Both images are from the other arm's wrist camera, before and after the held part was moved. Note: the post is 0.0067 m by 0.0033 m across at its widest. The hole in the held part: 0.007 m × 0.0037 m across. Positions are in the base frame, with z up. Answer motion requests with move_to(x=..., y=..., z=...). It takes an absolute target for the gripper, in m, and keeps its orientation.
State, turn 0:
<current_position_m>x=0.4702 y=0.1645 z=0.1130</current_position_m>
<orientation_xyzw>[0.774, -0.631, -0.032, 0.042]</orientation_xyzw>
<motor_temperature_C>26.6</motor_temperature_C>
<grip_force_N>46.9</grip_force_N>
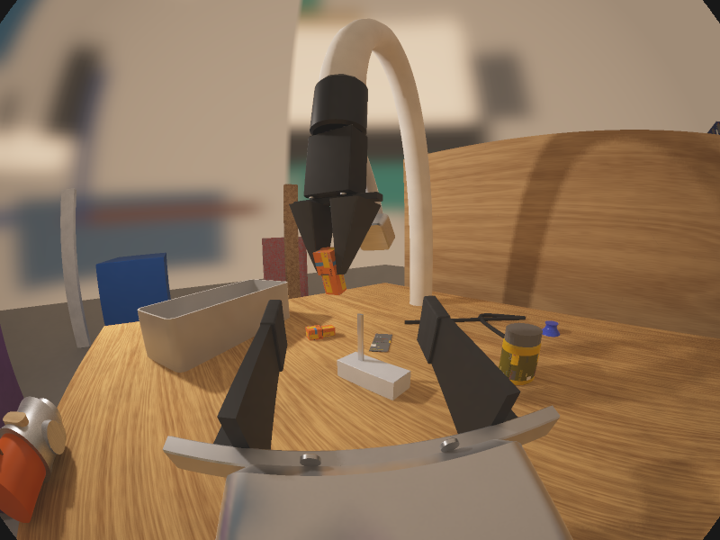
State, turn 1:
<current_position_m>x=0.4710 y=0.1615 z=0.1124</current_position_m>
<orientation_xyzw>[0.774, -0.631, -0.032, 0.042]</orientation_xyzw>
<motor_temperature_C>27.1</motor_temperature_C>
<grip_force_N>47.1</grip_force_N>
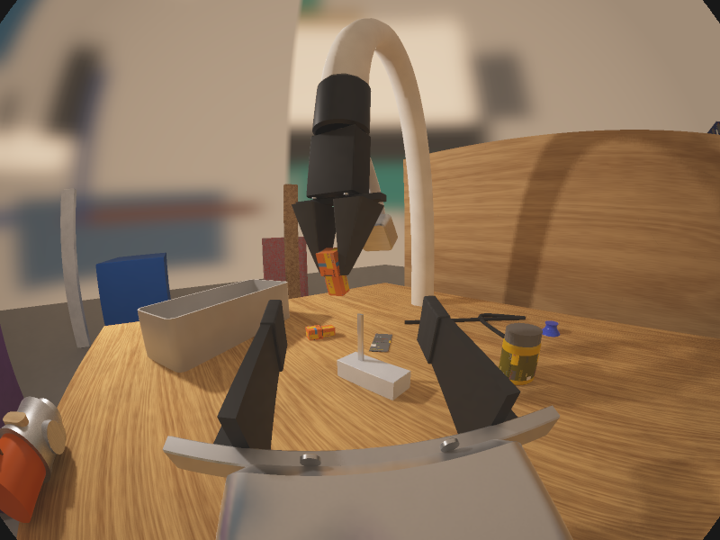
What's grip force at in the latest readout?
47.1 N

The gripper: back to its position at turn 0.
move_to(x=0.4702, y=0.1645, z=0.1130)

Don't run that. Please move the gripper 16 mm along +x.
move_to(x=0.4870, y=0.1615, z=0.1124)
